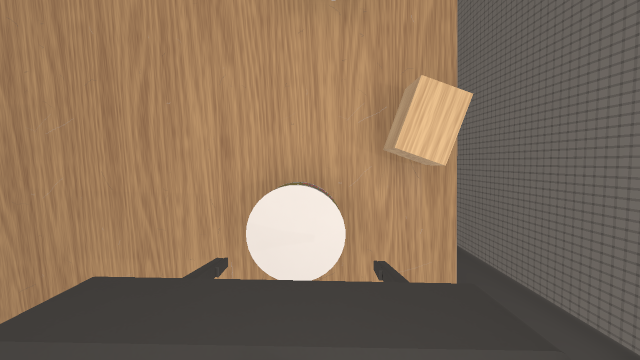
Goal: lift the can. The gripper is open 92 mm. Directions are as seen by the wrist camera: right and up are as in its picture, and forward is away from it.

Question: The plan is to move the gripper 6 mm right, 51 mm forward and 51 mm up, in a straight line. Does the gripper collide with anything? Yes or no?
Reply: No

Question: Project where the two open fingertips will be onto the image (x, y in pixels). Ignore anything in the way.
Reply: (257, 180) and (367, 183)

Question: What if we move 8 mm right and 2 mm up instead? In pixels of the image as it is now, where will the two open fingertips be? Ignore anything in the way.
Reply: (241, 258) and (386, 261)

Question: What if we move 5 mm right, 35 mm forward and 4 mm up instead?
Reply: (251, 241) and (370, 243)

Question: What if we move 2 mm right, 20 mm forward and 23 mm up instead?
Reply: (240, 220) and (369, 223)

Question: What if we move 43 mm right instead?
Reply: (295, 261) and (440, 264)
